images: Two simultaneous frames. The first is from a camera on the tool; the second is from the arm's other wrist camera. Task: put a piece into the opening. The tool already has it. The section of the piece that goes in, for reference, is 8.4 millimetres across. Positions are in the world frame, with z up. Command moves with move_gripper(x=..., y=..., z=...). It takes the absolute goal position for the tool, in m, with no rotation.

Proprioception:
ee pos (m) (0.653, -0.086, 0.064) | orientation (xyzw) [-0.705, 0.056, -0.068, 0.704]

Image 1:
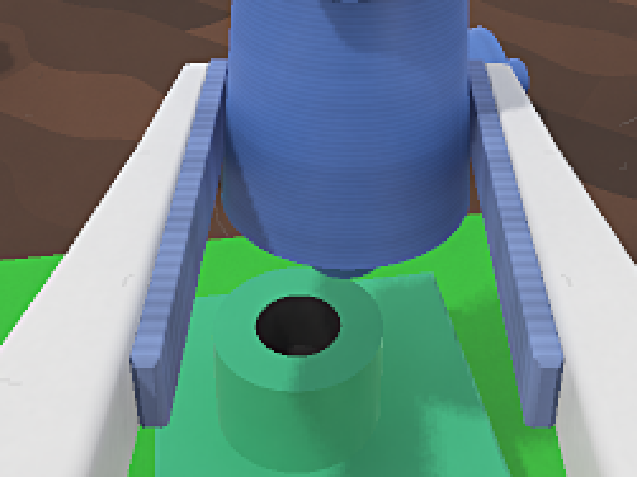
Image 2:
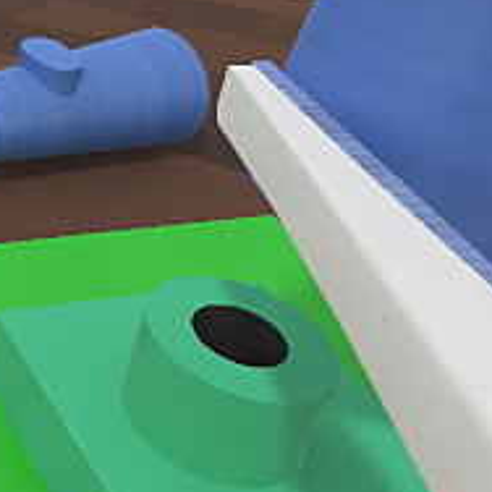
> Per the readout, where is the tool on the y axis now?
-0.086
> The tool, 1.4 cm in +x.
move_gripper(x=0.667, y=-0.086, z=0.064)
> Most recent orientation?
[-0.705, 0.056, -0.068, 0.704]
